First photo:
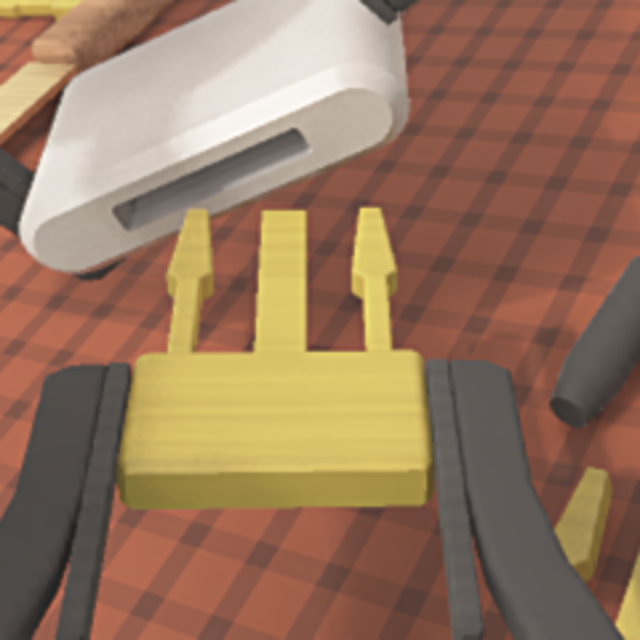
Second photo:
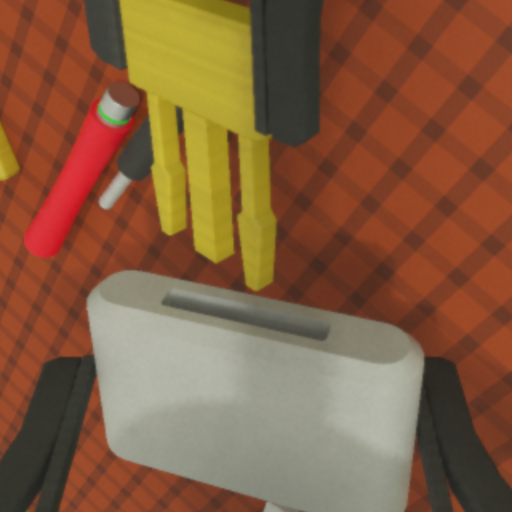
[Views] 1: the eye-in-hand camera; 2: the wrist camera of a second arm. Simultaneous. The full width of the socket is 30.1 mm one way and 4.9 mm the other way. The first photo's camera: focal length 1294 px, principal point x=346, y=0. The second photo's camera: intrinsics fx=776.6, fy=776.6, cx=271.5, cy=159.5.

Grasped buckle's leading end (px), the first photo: x=284, y=221
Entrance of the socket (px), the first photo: x=210, y=180
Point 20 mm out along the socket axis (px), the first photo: x=197, y=274
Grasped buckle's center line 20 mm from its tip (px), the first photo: x=281, y=319
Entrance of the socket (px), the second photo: x=244, y=313
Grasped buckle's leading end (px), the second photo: x=214, y=253
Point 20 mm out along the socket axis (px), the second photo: x=242, y=215
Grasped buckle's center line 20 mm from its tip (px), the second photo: x=207, y=155
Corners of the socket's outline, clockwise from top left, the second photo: x=171, y=287, x=333, y=322, x=325, y=341, x=159, y=304
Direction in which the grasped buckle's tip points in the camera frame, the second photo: [0.02, 0.88, 0.48]
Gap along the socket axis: 5.9 mm
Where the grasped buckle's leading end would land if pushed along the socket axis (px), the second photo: x=215, y=280
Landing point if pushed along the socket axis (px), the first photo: x=285, y=194
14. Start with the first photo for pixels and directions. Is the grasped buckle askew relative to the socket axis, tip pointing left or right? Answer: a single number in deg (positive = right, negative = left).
-0.6
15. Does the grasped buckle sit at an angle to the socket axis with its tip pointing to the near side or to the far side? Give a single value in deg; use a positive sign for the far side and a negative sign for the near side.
+1.0
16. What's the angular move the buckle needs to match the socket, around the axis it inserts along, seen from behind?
27.4 degrees counterclockwise
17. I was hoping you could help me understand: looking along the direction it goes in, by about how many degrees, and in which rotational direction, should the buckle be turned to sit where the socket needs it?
27.4° counterclockwise
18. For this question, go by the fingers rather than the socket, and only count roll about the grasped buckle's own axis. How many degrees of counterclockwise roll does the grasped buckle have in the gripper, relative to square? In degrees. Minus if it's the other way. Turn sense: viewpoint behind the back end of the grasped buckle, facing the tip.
0.0
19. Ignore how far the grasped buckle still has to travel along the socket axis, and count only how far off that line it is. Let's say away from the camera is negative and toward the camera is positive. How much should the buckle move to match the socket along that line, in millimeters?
+1.3 mm
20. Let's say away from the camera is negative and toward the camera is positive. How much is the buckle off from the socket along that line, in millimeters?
-1.3 mm
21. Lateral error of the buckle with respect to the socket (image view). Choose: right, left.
Right
